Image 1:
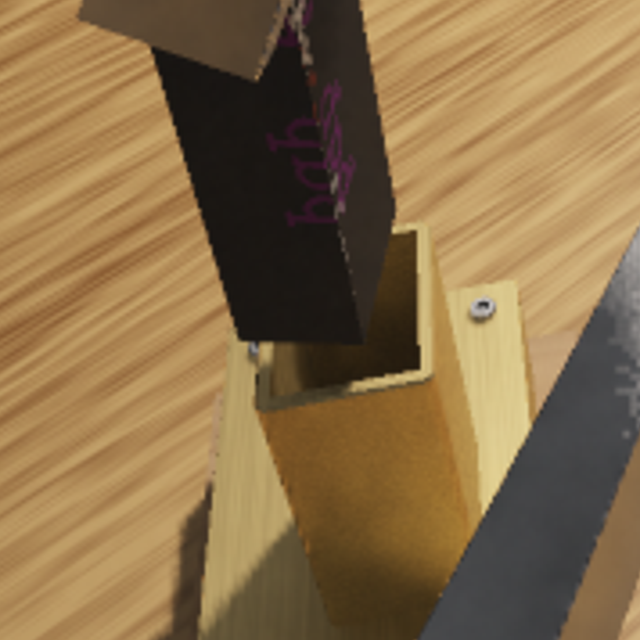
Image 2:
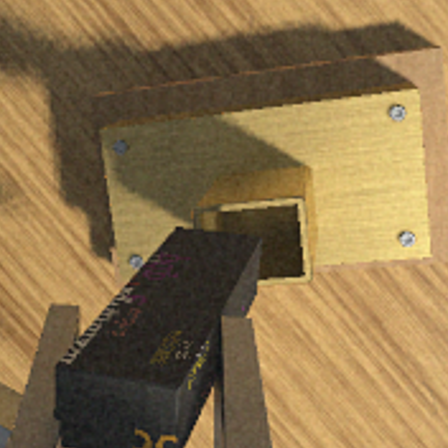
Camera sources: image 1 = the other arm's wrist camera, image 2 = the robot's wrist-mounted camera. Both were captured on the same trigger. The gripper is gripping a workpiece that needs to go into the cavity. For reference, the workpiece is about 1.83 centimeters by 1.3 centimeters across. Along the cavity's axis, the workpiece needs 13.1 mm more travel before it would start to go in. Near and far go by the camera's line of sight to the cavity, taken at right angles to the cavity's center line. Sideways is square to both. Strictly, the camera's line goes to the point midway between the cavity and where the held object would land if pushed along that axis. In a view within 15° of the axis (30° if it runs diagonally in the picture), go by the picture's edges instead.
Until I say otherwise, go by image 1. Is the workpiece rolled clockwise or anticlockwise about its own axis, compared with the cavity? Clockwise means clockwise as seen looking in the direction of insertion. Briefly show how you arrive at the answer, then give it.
Across its tip, its midline runs from (261, 273) to (381, 276)
Matched to the cavity, that would run from (260, 283) to (382, 266)
So it's rolled about 12° clockwise
=> Clockwise

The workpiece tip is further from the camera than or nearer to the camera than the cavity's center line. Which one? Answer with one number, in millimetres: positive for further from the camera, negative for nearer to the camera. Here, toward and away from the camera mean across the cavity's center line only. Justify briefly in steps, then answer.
Image 1: tip at (321, 275), cavity at (346, 308)
Image 2: tip at (216, 260), cavity at (251, 244)
Let g be the gap along the axis, d the offset away from image 1's camera, and s the offset to the right in image 1
s ≈ -1.6 mm
In image 1 it looks 4.4 mm out along the axis: 0.68 g + 0.74 d = 4.4
In image 2 it looks 5.7 mm out along the axis: 0.25 g - 0.61 d + 0.75 s = 5.7
Solving: g = 13.0 mm, d = -6.0 mm
=> -6.0

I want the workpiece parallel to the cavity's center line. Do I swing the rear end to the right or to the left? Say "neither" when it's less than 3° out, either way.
neither

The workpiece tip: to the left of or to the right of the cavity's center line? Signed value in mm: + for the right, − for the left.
-1.6

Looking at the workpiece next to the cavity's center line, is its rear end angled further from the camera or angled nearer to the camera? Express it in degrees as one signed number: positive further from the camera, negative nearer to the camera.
-5

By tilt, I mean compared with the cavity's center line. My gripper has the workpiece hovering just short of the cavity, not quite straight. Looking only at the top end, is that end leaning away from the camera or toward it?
Toward the camera.

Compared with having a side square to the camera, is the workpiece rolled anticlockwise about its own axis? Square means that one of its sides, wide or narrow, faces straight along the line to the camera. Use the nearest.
No
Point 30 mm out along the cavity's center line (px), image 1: (296, 124)
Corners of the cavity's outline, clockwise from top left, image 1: (279, 252), (416, 229), (420, 370), (268, 397)
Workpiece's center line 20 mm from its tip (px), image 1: (293, 153)
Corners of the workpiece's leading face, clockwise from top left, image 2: (177, 225), (262, 236), (256, 294), (173, 282)
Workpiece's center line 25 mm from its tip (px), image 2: (191, 298)
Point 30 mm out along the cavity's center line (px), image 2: (238, 279)
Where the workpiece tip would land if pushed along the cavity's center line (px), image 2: (224, 246)
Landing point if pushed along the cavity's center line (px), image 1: (343, 351)
